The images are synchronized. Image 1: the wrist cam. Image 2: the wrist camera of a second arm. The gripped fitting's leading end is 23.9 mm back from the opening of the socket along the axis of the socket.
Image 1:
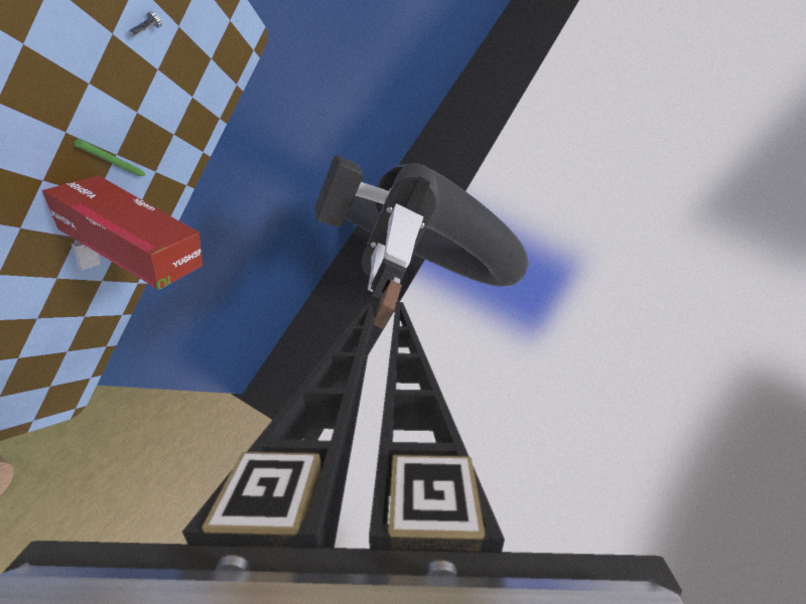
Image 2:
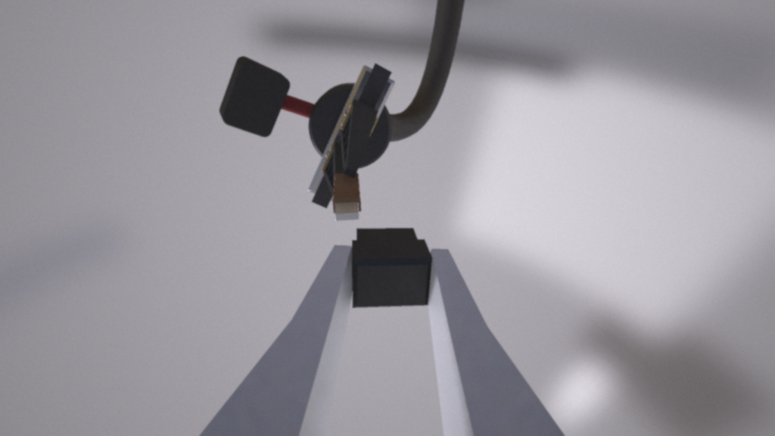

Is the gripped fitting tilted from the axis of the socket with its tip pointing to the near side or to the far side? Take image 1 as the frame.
far side

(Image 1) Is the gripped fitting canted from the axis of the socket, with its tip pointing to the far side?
yes

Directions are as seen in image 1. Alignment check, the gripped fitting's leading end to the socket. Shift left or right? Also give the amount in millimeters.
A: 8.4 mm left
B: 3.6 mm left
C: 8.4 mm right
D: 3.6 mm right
B

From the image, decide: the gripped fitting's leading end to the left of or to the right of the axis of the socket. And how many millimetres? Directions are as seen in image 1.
3.6 mm right

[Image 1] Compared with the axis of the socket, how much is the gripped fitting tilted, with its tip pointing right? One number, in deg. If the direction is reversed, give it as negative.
5

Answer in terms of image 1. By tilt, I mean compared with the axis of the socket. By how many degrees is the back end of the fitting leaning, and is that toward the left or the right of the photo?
5°, toward the left.

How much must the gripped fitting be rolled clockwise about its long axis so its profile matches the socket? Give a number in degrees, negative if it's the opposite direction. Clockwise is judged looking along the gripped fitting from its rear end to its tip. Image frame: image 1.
-3

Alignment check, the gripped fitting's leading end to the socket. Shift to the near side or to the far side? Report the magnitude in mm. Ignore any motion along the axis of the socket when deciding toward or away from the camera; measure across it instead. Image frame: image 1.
12.4 mm to the far side

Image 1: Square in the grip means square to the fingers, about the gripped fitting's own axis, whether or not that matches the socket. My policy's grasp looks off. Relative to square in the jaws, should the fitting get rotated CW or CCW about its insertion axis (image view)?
CCW

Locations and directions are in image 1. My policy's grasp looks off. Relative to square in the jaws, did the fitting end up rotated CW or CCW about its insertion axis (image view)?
CW
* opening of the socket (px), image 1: (387, 287)
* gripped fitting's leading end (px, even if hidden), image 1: (393, 285)
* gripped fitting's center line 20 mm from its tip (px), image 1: (388, 299)
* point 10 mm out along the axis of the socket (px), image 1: (386, 294)
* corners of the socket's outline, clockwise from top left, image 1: (387, 279), (393, 281), (386, 294), (381, 292)
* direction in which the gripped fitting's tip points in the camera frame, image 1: [0.09, -0.38, 0.92]
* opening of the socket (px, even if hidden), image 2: (384, 244)
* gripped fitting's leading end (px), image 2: (347, 216)
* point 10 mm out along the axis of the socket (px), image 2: (382, 232)
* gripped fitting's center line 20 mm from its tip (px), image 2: (346, 195)
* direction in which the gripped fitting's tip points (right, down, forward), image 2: [0.11, 0.46, -0.88]
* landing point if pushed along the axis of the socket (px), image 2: (346, 244)
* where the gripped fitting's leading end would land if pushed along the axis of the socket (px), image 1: (395, 269)
